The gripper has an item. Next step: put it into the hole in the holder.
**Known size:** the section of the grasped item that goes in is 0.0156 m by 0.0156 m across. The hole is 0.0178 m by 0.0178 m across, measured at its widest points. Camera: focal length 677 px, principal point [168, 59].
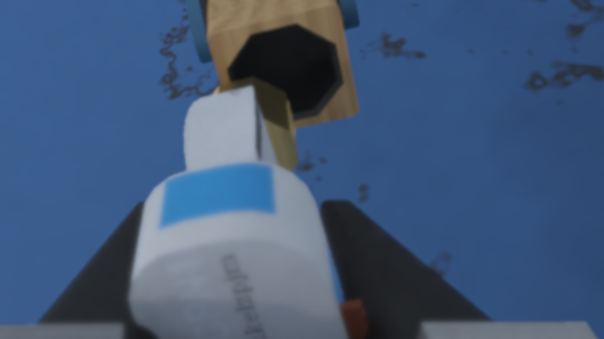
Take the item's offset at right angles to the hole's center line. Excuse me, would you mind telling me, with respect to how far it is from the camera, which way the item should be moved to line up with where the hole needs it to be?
Nearer the camera

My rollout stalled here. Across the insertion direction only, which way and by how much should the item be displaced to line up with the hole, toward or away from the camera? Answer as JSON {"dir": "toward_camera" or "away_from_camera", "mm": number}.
{"dir": "toward_camera", "mm": 6.3}

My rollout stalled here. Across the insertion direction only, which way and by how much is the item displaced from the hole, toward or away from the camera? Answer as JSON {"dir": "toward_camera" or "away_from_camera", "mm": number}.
{"dir": "away_from_camera", "mm": 6.3}

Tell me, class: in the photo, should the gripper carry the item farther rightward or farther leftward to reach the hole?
It should carry it farther rightward.

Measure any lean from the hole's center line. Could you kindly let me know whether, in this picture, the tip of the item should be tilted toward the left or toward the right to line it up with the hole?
The tip should be tilted toward the left.

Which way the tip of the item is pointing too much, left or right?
It points too much to the right.
